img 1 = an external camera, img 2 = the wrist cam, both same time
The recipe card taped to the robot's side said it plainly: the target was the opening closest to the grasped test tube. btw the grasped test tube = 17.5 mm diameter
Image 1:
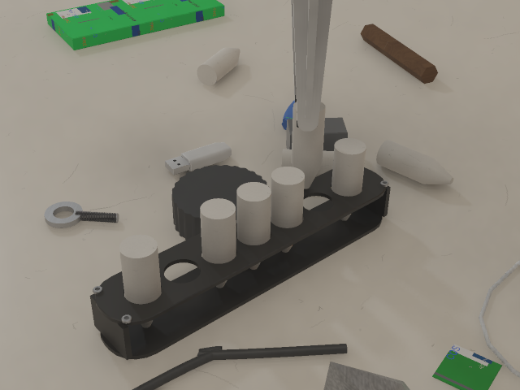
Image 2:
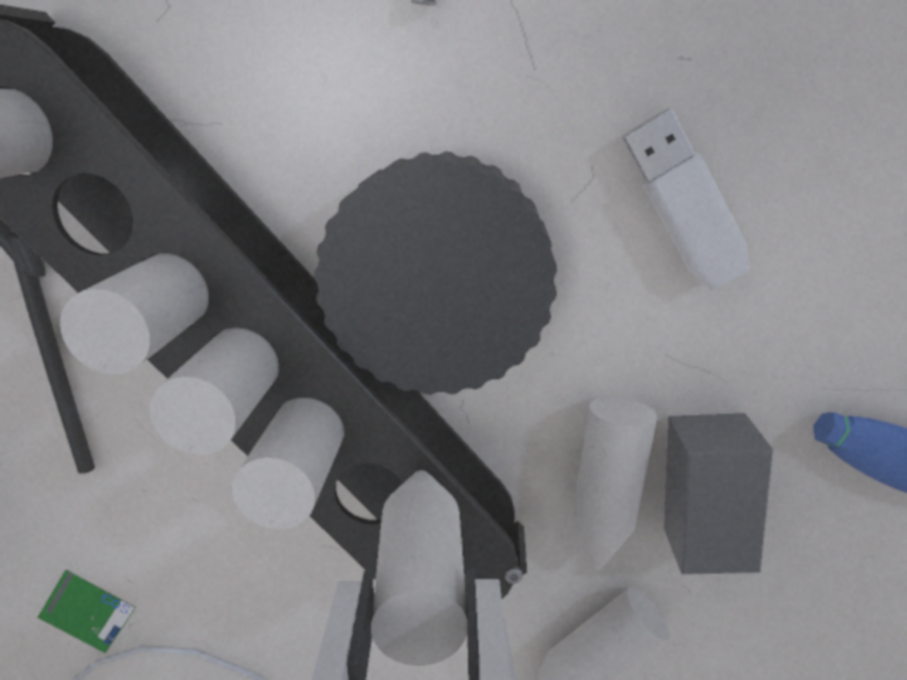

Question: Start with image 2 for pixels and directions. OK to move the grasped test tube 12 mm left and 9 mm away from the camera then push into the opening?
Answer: No. Tilt the grasped test tube's back end 5° left, pivoting on its tip. Then make that move, and guide it straight in.
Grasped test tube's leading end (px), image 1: x=305, y=187
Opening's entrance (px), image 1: x=317, y=202
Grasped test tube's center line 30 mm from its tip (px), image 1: x=307, y=139
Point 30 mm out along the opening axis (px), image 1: x=320, y=156
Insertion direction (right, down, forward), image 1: [-0.01, 0.82, 0.57]
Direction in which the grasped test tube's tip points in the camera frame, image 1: [-0.01, 0.87, 0.49]
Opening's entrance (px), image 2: x=370, y=494
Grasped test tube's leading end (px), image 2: x=421, y=478
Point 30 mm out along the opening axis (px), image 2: x=345, y=573
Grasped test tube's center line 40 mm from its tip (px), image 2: x=420, y=590
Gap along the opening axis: 1 mm
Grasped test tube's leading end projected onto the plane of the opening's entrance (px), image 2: x=421, y=476
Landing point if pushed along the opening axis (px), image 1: x=305, y=188
